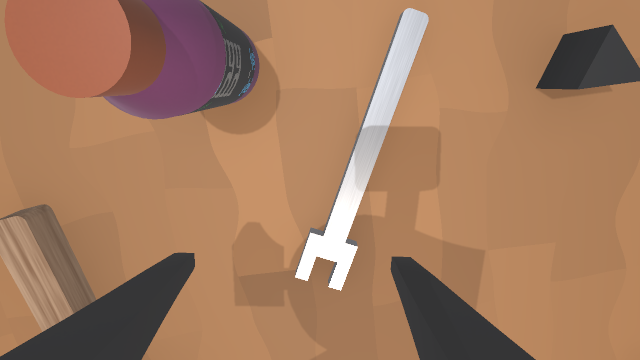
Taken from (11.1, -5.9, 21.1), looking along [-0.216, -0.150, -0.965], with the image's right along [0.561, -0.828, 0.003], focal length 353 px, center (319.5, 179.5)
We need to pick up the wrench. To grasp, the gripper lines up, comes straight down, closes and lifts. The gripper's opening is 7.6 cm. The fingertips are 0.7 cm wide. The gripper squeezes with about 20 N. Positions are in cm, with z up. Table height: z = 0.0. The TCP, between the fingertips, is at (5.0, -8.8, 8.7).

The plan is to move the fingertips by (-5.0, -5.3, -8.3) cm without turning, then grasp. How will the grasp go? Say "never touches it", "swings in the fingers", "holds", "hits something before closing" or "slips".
never touches it

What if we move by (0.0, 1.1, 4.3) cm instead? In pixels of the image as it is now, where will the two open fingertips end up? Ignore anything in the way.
(105, 316) and (391, 320)

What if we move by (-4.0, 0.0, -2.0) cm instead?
(167, 304) and (330, 307)
